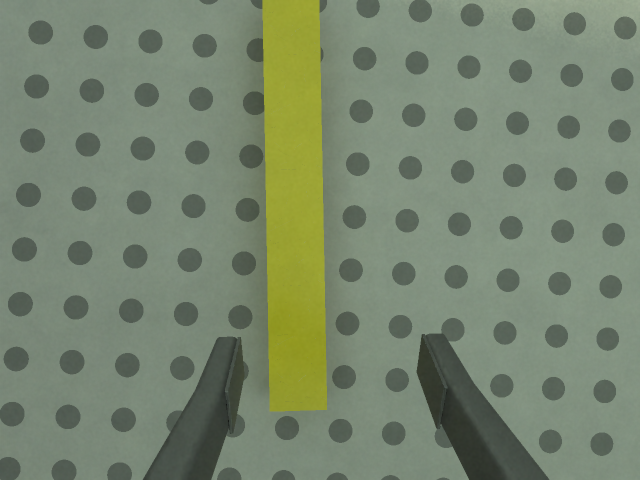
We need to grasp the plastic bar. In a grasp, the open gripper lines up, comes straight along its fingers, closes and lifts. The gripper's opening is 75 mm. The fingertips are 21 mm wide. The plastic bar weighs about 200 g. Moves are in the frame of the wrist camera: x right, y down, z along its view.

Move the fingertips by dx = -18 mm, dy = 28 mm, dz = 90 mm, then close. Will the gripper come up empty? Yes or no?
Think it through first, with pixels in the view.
Open fingertips: (242, 359) and (357, 357)
Their height above the table: 11 mm
Way in: clear.
The fingers overlap it by 18 mm from their tips.
Width at the pads: 35 mm
Once gripped, the pads press on it head-on.
Weight: about 200 g
Center of mass: (295, 201)
The pads can hold that.
Answer: No

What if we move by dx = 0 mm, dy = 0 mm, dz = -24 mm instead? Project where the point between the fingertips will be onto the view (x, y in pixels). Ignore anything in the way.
(333, 373)

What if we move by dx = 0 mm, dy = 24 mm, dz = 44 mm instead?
(329, 376)

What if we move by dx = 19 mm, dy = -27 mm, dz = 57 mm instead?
(361, 279)

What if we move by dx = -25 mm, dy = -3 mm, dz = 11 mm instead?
(275, 341)
